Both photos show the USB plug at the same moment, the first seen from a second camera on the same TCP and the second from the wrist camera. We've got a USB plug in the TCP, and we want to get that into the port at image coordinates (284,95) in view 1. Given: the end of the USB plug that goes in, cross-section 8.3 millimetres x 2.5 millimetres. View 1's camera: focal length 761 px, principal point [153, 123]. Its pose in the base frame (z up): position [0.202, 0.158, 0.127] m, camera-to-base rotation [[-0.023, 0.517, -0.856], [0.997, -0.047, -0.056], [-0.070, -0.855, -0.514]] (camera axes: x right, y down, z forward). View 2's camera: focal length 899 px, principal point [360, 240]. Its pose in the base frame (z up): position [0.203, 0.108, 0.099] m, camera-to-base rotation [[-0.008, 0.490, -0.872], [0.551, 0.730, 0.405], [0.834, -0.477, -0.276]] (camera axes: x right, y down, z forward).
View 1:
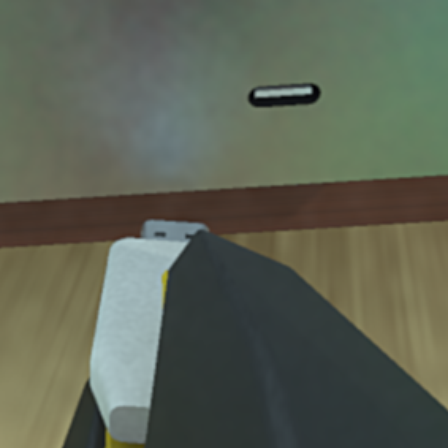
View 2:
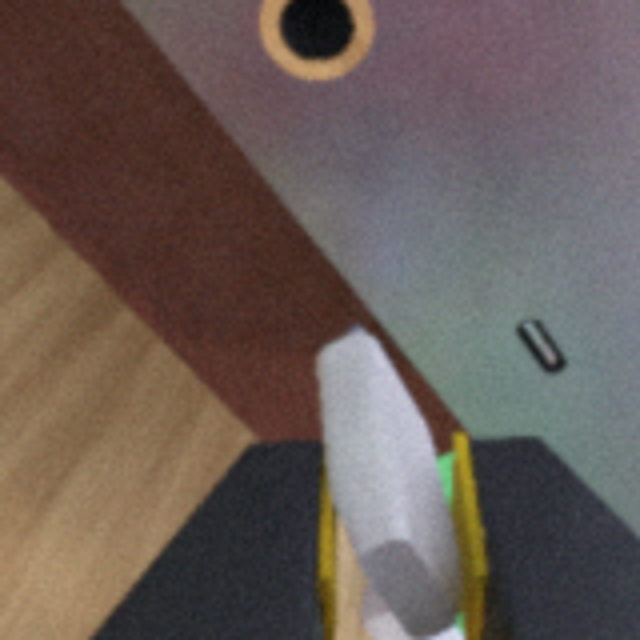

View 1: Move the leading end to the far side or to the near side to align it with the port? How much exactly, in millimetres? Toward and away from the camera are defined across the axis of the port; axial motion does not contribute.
near side, 13 mm

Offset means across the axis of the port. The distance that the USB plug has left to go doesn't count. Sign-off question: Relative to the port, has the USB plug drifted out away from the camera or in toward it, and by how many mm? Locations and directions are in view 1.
Out away from the camera, 13 mm

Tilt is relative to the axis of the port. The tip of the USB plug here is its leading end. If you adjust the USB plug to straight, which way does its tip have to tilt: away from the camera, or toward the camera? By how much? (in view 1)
Toward the camera, 8 degrees

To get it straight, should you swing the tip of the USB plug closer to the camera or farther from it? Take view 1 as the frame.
closer

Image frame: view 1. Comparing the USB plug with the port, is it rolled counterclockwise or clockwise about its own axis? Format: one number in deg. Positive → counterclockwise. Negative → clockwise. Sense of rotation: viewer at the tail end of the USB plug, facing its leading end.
-7

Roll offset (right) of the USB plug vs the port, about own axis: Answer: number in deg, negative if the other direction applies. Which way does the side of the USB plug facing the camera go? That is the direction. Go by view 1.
7

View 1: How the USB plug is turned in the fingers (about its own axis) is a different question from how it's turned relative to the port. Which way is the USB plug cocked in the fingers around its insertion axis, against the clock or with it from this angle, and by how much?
Against the clock, 26°

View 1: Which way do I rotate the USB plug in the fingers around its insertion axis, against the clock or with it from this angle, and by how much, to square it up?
With the clock, 26°

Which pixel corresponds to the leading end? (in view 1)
[175, 229]

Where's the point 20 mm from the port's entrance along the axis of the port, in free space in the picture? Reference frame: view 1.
[316, 195]

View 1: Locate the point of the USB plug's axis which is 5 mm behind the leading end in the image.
[174, 252]

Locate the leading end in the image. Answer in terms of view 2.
[366, 356]

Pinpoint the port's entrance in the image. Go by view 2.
[542, 347]

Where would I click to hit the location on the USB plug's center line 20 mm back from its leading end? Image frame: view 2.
[390, 484]

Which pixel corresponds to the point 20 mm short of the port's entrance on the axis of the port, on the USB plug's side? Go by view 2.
[581, 480]

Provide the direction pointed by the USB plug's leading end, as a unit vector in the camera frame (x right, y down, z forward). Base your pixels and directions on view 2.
[-0.09, -0.41, 0.91]

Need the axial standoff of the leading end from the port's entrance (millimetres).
6 mm

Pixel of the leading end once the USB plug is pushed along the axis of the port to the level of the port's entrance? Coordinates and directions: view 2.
[365, 320]

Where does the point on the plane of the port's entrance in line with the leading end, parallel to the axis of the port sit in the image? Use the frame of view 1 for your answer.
[173, 199]

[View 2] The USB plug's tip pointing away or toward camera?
away

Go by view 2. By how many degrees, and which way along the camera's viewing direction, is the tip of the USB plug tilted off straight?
5° away from the camera
